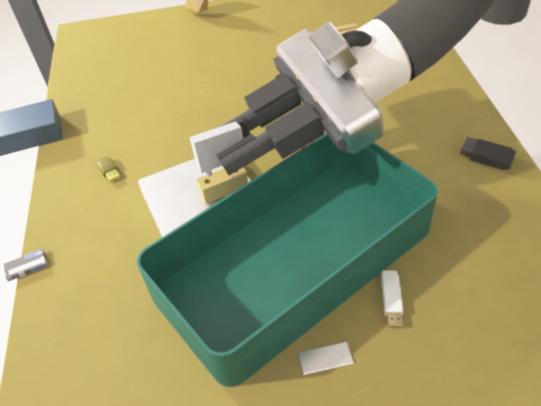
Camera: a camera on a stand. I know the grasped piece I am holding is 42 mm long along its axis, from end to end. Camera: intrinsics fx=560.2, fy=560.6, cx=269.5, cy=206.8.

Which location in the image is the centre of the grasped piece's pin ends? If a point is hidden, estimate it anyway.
(223, 169)
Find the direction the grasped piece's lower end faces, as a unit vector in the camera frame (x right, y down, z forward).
[0.14, 0.78, 0.61]
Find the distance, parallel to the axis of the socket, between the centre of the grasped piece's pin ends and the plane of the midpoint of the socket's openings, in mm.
13.8 mm
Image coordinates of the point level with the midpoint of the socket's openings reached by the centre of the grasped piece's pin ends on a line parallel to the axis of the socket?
(225, 179)
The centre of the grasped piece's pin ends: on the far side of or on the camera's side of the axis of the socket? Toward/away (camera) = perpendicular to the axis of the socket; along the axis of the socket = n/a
Camera's side
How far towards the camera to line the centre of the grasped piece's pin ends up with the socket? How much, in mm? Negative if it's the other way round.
-6.8
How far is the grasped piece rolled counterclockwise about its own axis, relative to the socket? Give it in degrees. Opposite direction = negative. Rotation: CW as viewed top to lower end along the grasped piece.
0
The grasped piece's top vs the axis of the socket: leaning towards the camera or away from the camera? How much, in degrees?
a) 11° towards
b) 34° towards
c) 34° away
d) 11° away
d
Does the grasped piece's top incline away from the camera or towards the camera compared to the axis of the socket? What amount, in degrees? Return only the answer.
Away, 11°
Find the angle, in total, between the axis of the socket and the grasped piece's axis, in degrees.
11°
